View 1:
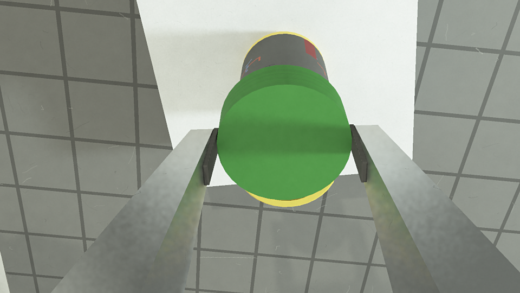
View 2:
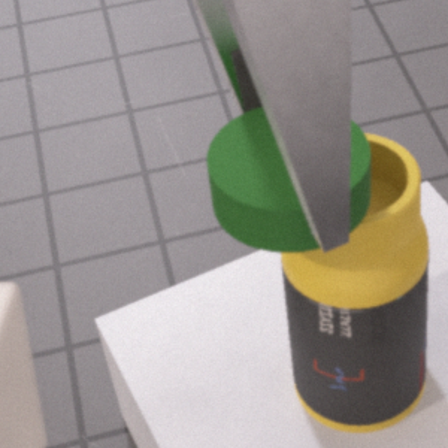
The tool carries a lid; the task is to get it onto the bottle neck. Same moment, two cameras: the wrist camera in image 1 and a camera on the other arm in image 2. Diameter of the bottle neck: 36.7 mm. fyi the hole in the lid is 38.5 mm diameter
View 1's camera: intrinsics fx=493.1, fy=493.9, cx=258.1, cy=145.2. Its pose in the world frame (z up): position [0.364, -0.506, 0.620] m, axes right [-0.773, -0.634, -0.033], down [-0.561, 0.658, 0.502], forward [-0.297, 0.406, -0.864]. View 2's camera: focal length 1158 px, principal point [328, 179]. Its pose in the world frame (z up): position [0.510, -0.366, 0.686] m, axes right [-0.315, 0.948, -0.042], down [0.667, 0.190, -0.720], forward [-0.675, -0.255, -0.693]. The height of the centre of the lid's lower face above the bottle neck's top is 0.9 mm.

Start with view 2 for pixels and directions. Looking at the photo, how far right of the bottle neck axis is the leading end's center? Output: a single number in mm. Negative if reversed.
-16
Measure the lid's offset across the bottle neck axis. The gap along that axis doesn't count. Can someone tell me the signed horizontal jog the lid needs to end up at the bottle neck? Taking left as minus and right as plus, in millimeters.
+16 mm
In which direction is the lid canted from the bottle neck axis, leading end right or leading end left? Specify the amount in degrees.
left, 1°
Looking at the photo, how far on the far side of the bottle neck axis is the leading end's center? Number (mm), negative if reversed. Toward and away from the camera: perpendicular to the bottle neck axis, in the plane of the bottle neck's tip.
-7
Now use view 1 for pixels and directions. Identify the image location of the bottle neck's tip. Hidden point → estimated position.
[286, 166]
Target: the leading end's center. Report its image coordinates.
[282, 122]
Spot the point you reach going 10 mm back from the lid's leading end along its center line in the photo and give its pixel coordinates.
[283, 138]
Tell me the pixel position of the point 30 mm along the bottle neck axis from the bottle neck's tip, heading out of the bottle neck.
[287, 220]
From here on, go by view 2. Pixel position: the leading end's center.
[291, 197]
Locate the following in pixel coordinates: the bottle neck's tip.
[351, 176]
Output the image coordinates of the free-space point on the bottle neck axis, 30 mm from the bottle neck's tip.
[348, 88]
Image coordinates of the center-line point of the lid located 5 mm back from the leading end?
[290, 183]
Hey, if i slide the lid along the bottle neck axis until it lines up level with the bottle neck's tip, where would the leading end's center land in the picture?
[291, 199]
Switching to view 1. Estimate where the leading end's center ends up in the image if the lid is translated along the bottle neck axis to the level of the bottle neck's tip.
[282, 121]
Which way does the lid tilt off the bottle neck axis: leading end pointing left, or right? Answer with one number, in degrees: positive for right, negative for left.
-1
